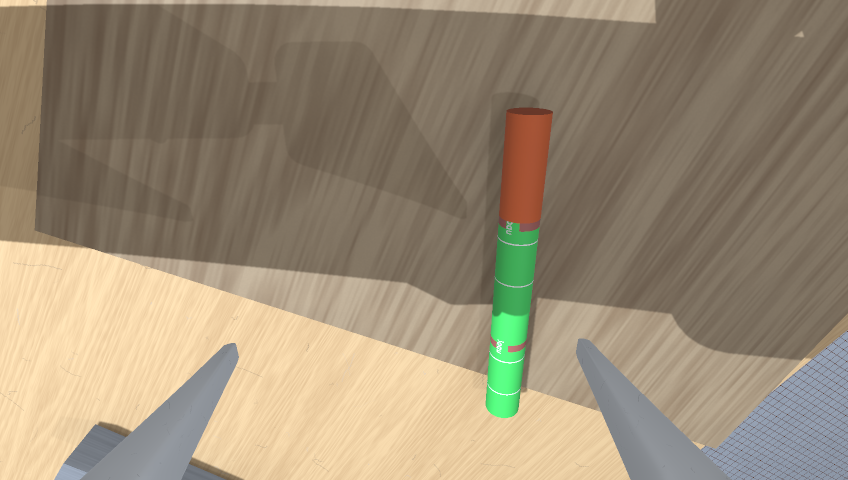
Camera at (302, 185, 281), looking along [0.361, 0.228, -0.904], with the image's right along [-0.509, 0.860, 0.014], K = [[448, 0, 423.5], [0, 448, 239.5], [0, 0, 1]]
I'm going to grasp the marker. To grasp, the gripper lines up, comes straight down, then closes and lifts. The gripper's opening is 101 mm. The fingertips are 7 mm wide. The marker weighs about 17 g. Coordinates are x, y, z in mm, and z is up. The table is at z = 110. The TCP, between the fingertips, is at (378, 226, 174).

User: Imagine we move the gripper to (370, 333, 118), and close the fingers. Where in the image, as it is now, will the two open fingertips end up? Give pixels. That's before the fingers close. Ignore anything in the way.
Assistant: (510, 350) and (729, 347)

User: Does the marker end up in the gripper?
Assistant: No.

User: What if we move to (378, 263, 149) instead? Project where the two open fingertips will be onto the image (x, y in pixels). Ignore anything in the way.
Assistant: (358, 345) and (632, 341)

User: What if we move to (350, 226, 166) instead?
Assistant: (283, 264) and (628, 260)

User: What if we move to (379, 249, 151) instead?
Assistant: (322, 335) and (604, 331)

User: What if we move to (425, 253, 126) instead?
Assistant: (296, 375) and (522, 372)

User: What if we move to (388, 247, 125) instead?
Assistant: (320, 310) and (563, 307)

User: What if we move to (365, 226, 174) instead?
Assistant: (253, 319) and (605, 314)
